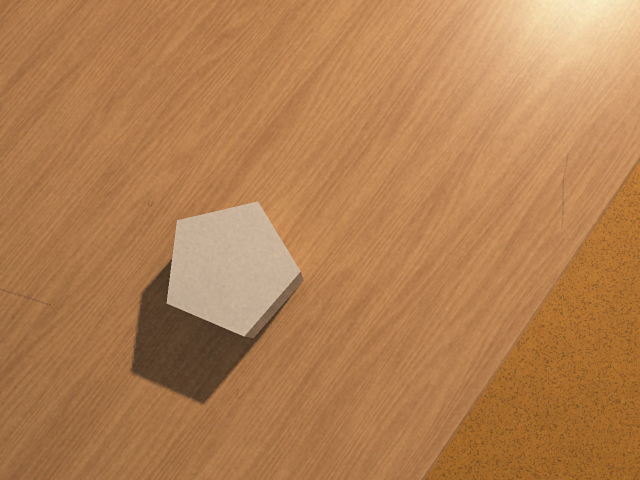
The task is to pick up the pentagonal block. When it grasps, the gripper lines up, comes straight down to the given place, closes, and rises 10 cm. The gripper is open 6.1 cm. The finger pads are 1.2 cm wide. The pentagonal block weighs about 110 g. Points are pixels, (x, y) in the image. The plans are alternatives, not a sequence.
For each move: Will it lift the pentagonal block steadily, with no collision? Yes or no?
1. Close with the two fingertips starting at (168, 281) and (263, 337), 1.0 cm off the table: Yes
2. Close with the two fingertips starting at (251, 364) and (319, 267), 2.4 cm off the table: No
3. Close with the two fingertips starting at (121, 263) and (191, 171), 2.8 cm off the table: No
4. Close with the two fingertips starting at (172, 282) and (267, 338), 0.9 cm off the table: Yes
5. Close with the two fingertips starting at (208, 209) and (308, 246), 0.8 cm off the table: No
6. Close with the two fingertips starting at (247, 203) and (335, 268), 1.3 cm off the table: No
